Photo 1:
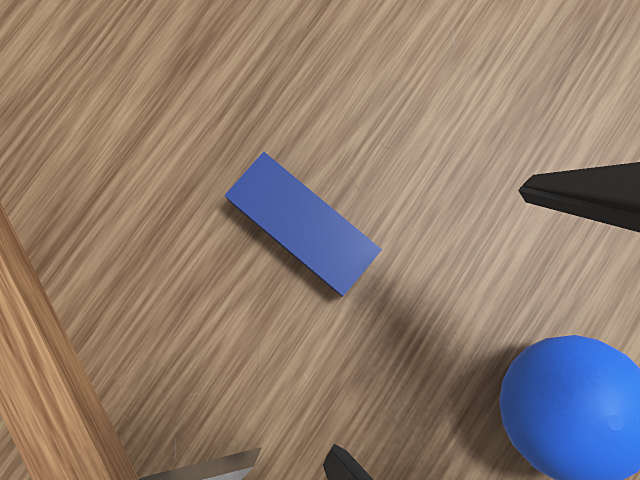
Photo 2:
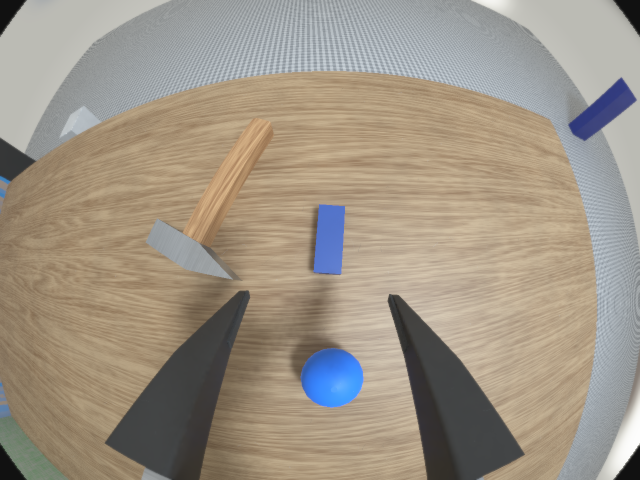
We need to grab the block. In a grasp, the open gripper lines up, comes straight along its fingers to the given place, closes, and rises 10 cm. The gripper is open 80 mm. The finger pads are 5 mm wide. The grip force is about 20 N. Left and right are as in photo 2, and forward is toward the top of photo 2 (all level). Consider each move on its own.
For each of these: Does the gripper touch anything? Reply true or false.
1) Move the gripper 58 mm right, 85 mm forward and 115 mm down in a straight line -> true
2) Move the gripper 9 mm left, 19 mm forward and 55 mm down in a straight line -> false
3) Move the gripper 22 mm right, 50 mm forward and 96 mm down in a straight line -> true
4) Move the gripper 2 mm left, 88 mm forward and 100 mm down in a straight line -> true
